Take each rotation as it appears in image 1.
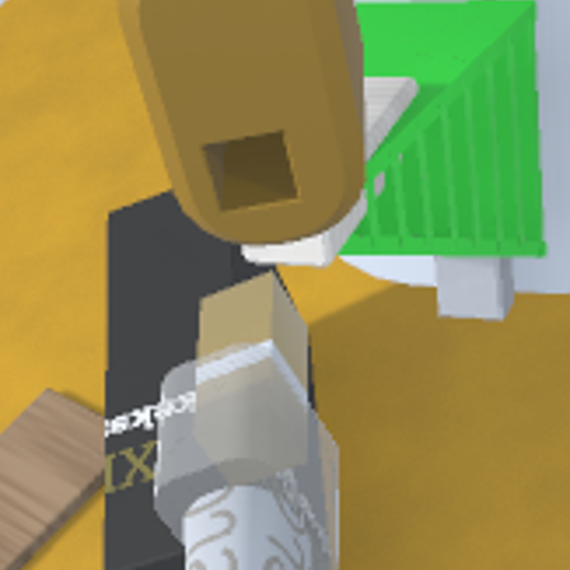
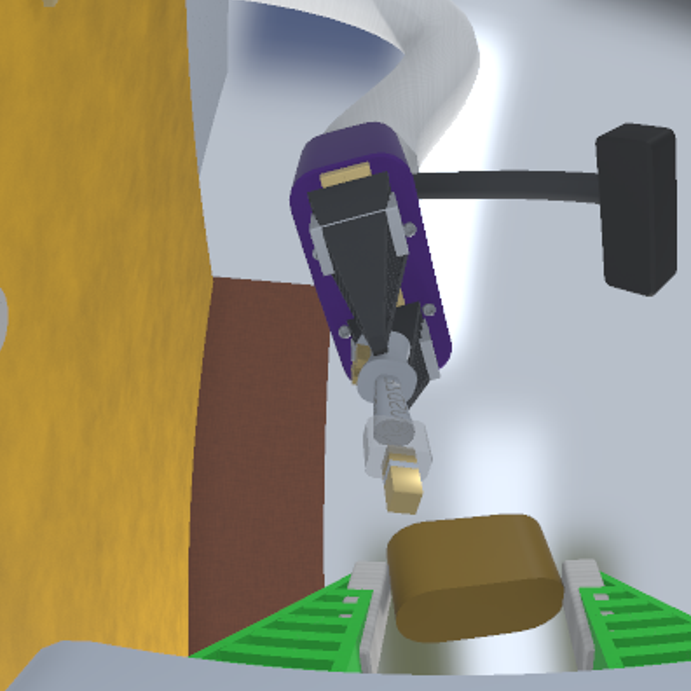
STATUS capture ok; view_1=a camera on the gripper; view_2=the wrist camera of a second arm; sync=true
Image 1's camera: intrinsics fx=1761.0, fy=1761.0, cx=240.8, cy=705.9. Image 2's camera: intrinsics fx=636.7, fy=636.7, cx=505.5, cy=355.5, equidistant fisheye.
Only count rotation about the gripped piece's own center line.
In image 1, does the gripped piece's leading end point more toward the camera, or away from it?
Away
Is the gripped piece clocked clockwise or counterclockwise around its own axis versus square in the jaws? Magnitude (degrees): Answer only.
Counterclockwise, 29°
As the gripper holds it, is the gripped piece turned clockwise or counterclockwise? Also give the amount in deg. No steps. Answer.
Counterclockwise, 29°
